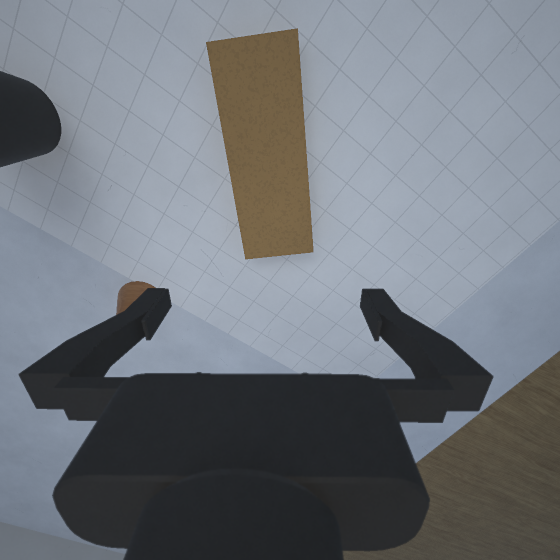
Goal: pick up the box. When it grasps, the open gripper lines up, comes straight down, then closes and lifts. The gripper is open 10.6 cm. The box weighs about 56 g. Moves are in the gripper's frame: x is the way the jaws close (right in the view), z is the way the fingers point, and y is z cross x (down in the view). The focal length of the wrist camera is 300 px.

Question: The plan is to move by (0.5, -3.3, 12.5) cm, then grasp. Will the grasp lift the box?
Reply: Yes.

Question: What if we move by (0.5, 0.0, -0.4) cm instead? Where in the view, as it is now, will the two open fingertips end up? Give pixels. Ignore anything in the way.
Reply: (177, 300) and (371, 301)

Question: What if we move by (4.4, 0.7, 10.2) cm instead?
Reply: (261, 245) and (384, 245)
